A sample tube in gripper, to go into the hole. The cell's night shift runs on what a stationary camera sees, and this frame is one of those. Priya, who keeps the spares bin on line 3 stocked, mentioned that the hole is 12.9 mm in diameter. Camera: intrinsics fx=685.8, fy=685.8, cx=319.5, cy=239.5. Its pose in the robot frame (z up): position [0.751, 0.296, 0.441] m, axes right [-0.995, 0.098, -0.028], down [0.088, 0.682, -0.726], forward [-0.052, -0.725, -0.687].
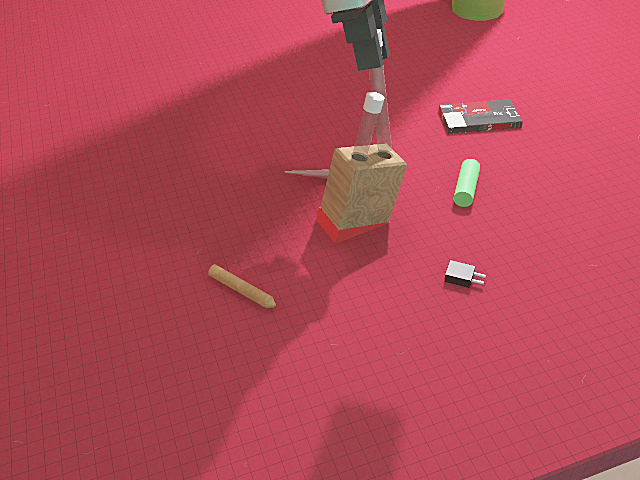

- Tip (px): (385, 150)
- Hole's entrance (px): (384, 154)
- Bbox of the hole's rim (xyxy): [377, 150, 392, 158]
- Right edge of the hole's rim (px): (392, 156)
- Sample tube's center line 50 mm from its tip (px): (378, 93)
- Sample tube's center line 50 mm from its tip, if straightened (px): (400, 96)
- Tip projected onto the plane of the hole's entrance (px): (384, 153)
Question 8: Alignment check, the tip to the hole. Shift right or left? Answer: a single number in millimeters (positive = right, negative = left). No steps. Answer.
0.6
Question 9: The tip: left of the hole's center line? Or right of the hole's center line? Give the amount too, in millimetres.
Left, 0.6 mm
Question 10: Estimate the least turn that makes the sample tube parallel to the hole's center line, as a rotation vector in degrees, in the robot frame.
[-9, -19, -4]
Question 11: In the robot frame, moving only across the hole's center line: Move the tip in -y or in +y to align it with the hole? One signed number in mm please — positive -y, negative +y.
-0.9
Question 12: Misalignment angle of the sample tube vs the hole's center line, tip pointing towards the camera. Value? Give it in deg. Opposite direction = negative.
3
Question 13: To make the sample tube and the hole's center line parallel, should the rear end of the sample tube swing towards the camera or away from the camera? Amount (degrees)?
Towards, 3 deg
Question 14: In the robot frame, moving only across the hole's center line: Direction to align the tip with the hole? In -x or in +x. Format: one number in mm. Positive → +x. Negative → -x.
-0.3
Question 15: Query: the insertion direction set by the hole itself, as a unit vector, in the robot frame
[0.23, 0.09, -0.97]
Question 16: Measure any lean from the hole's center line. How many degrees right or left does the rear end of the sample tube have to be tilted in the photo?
21° right.
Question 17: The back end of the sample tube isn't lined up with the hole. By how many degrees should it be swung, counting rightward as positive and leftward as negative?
+21°
